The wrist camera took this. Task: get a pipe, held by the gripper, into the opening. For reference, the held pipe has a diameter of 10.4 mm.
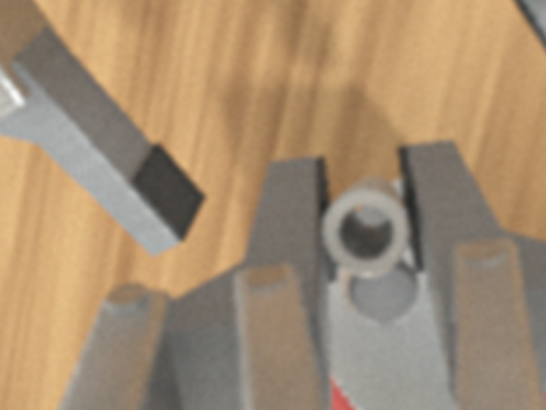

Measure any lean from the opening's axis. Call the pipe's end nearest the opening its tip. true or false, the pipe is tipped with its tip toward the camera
false

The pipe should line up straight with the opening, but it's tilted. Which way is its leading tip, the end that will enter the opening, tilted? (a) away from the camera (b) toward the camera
a

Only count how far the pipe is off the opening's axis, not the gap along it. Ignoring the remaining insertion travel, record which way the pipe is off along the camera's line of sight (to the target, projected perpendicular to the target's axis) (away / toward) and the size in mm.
Away, 12.1 mm

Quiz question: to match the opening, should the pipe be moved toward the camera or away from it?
Toward it
